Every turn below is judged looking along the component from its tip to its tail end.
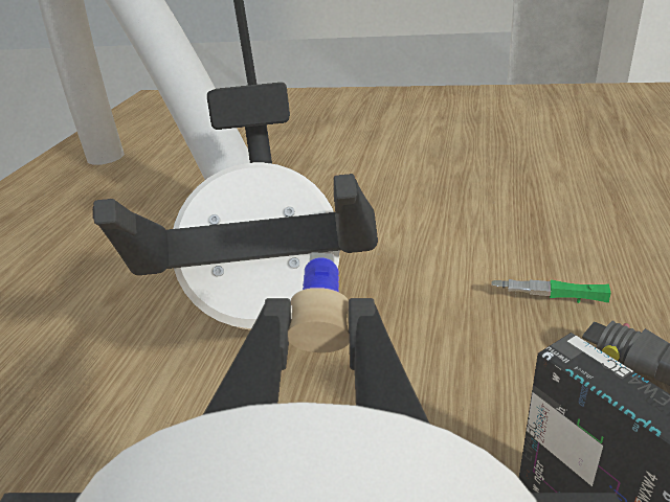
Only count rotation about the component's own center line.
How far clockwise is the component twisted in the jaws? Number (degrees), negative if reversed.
-4.9
